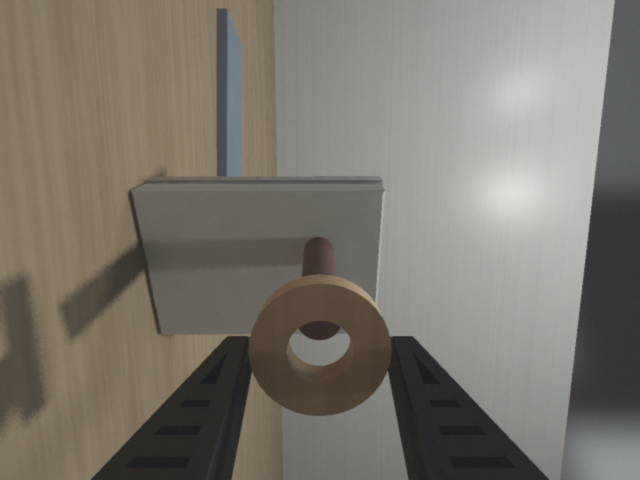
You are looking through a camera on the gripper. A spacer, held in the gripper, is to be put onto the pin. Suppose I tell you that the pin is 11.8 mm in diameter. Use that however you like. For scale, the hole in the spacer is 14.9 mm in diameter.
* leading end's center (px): (319, 337)
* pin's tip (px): (319, 322)
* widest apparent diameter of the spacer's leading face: 131 px
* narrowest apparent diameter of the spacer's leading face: 121 px
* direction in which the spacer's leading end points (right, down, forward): [-0.01, -0.18, 0.98]
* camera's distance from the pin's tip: 9.5 cm
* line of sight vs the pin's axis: 35.3°
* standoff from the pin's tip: 8 mm
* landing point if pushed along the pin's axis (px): (319, 318)
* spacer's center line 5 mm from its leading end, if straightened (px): (319, 351)
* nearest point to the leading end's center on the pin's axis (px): (319, 342)
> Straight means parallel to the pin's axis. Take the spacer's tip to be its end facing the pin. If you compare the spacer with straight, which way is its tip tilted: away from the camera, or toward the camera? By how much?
Away from the camera, 11.8 degrees
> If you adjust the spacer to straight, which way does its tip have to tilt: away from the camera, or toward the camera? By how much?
Toward the camera, 11.8 degrees
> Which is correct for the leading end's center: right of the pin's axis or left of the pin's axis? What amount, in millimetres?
0 mm
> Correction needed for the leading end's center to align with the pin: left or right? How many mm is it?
0 mm
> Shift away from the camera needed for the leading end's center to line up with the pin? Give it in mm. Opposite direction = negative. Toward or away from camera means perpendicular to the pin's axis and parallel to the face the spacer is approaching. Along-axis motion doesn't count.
1
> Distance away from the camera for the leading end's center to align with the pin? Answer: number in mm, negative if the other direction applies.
1
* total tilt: 11.8°
